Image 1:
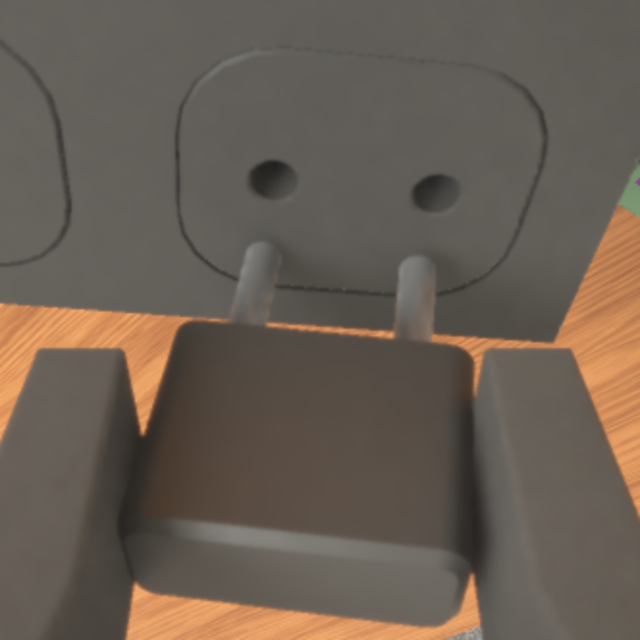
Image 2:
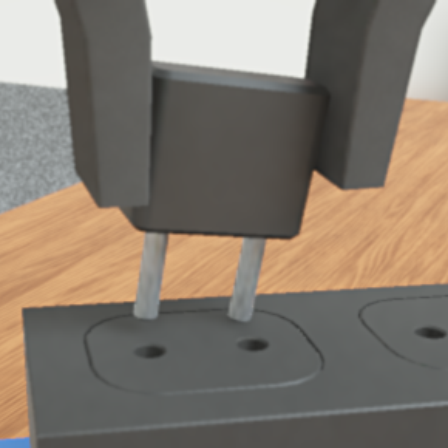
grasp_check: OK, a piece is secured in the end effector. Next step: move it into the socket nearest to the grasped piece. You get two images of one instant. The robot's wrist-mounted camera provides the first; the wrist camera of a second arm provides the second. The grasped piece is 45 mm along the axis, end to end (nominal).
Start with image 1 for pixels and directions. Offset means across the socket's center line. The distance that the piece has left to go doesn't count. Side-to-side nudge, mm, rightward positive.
2.1 mm
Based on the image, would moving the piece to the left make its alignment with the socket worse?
Yes
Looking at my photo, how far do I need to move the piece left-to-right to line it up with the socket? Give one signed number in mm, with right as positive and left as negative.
+2.1 mm
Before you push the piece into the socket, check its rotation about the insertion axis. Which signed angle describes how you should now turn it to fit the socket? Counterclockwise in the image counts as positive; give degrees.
-5.5°
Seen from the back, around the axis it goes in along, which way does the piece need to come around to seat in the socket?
Clockwise
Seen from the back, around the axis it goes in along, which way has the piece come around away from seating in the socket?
Counterclockwise
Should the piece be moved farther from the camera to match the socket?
No
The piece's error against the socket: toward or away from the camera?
Away
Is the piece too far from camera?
Yes
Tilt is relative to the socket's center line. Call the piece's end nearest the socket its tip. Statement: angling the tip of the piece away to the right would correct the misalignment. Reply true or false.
false
